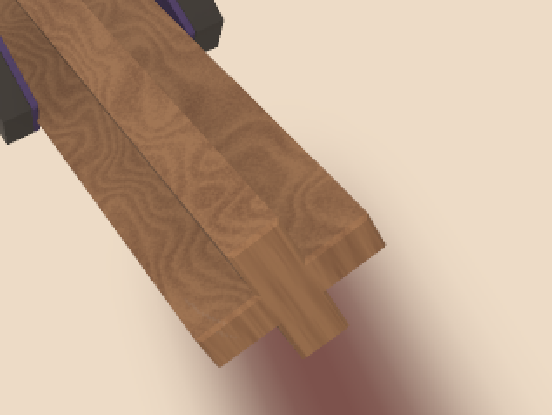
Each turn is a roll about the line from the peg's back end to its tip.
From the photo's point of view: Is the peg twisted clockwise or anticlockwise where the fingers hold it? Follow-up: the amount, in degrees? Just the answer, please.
17° anticlockwise

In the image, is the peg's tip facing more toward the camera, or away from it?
Toward
